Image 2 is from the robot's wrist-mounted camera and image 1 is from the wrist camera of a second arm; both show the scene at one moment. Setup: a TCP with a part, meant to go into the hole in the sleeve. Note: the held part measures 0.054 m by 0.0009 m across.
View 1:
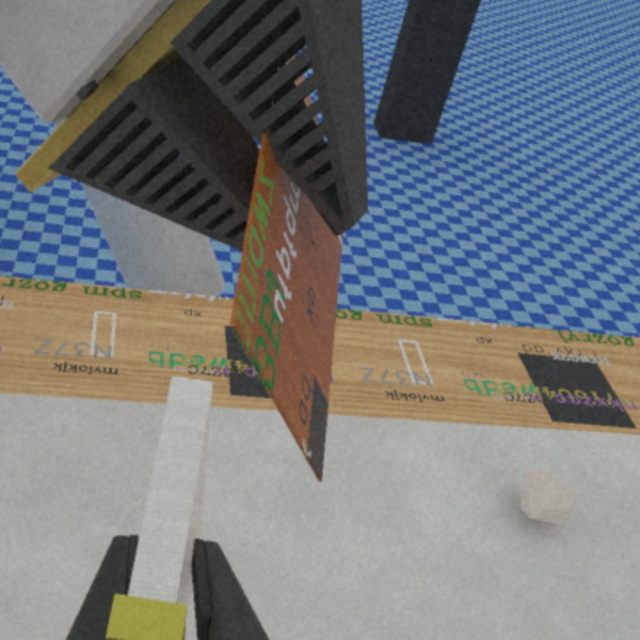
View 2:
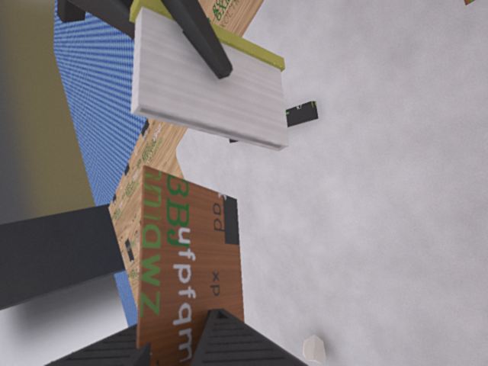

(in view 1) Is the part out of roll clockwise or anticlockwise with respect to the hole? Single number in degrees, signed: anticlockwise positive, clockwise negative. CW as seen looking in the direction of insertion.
-25
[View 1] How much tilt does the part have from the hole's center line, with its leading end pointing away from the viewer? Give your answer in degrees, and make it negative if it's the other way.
0
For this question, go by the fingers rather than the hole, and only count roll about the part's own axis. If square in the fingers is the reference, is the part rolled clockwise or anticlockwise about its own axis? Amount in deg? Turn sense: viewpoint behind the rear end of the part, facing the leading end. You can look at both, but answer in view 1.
26° anticlockwise
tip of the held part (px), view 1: [281, 414]
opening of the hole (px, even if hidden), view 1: [189, 469]
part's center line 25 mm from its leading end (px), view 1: [294, 313]
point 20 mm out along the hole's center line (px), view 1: [204, 379]
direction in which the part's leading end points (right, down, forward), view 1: [-0.15, 0.84, -0.52]
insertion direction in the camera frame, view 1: [-0.14, 0.84, -0.52]
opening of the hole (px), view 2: [221, 132]
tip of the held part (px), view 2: [199, 185]
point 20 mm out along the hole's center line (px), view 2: [223, 188]
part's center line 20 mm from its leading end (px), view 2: [200, 240]
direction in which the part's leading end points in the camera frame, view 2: [-0.06, -0.95, 0.30]
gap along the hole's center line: 14 mm
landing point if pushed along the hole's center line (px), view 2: [198, 149]
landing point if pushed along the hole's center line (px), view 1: [274, 481]
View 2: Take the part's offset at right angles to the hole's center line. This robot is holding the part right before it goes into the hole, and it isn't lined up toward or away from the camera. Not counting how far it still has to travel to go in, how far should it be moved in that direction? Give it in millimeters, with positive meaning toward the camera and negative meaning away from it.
+13 mm
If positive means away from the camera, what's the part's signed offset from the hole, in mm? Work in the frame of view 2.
+13 mm
